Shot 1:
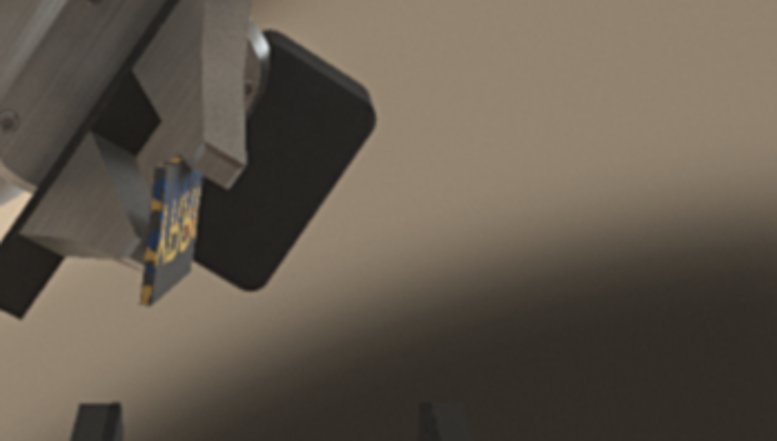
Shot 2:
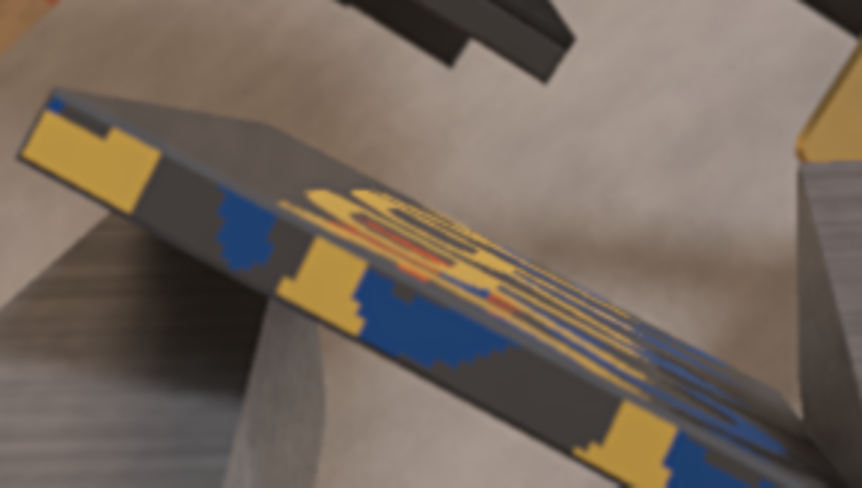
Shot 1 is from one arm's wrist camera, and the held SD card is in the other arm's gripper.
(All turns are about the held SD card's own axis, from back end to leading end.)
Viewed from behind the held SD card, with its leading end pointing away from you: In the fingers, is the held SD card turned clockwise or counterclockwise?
clockwise

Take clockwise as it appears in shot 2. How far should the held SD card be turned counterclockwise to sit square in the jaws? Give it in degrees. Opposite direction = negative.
29.0

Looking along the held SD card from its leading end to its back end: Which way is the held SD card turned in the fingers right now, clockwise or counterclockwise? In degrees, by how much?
counterclockwise, 29.0°

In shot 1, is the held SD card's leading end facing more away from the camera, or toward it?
toward
